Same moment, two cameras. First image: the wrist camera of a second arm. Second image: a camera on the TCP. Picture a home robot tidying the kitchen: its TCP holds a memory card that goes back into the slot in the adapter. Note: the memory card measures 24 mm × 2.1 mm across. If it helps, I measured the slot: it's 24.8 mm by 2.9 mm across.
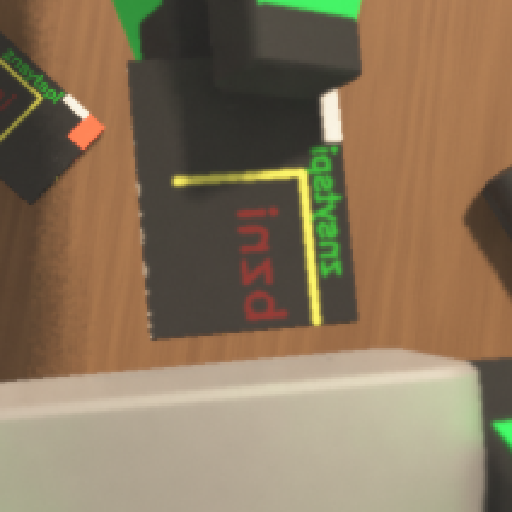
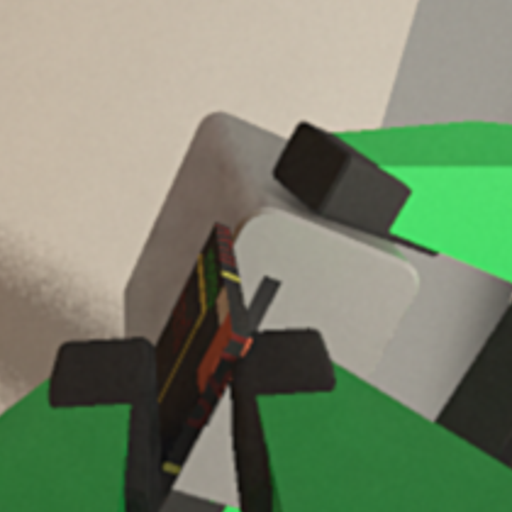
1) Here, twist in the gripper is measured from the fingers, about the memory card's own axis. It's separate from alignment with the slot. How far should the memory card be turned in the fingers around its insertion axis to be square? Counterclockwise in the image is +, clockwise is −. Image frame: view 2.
27.0°

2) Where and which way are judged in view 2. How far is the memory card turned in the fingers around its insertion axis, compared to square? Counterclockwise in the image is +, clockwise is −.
-27.0°

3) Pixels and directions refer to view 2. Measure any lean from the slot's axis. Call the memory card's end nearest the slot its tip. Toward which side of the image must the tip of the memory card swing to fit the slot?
Left

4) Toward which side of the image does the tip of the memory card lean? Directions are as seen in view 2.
Right

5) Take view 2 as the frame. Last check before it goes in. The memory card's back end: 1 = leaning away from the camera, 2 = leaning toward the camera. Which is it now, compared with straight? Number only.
2

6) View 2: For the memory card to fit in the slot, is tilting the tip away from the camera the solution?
No

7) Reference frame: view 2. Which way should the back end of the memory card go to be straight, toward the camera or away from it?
Away from the camera, by 2.1°.

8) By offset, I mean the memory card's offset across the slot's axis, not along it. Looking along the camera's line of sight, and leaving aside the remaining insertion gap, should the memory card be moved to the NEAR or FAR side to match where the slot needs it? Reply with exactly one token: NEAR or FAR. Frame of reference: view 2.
FAR

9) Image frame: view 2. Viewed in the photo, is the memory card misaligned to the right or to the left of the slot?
Left

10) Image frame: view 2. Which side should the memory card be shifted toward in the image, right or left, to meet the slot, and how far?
Right, 5.3 mm
